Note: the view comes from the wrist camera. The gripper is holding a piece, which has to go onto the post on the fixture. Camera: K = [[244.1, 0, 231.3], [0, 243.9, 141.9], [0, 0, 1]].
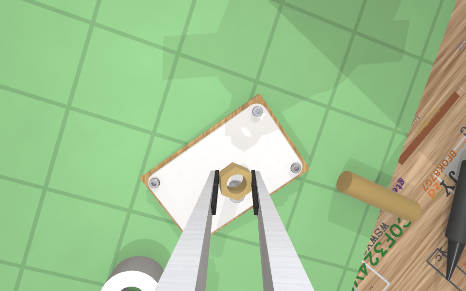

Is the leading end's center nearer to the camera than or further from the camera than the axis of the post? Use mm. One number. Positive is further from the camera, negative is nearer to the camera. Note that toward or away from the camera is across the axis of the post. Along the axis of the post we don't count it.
-14

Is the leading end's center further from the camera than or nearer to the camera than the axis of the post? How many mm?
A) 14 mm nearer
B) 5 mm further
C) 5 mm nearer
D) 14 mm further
A

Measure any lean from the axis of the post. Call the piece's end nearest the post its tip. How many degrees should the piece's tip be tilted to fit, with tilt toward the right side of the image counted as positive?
9°

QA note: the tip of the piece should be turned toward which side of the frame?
Right

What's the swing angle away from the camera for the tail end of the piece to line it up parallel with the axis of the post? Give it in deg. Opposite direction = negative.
-6
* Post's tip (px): (236, 195)
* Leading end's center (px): (233, 178)
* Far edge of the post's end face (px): (237, 203)
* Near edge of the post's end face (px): (235, 187)
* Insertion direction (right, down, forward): [-0.03, -0.14, 0.99]
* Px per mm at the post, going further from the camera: 1.6
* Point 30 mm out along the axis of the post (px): (239, 218)
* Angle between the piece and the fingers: 20 deg
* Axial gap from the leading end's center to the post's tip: 11 mm
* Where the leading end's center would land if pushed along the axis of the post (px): (232, 172)
